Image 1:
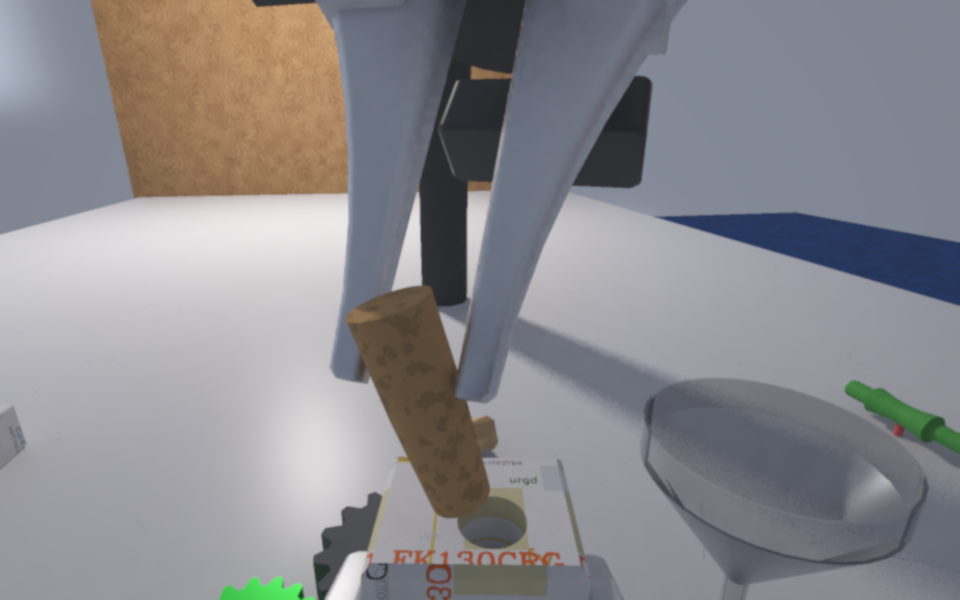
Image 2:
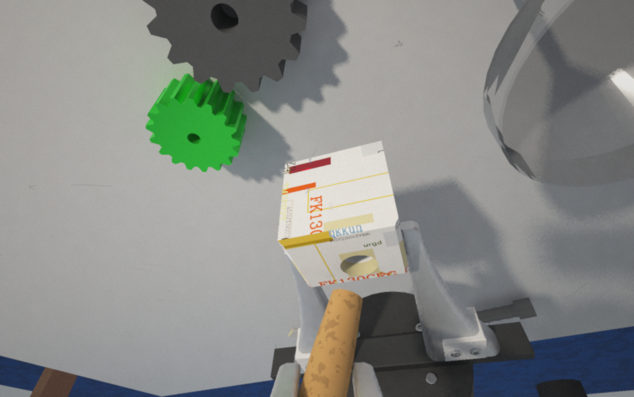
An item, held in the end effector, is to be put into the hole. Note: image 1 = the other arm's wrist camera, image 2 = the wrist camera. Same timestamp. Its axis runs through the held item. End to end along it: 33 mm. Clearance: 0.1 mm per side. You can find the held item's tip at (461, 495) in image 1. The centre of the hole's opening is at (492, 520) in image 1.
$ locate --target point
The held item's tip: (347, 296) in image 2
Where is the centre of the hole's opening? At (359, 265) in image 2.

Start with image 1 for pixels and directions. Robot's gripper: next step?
Swing the item's tail end 17 degrees to the right, pivoting on its tip. Shift the item 5.2 mm to the right and 3.2 mm further from the camera. Then push it straight in.
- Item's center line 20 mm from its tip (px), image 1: (420, 386)
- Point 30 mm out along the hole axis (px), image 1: (496, 360)
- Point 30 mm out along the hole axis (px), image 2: (369, 371)
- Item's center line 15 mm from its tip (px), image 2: (334, 346)
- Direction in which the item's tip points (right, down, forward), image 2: [0.29, -0.76, 0.59]
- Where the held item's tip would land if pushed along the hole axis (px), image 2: (345, 273)
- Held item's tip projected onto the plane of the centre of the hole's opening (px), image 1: (461, 535)

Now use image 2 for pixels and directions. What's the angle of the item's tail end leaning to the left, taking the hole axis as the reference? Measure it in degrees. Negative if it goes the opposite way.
17

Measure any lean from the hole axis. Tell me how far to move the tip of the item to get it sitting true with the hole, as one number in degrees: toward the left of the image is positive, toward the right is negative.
17°
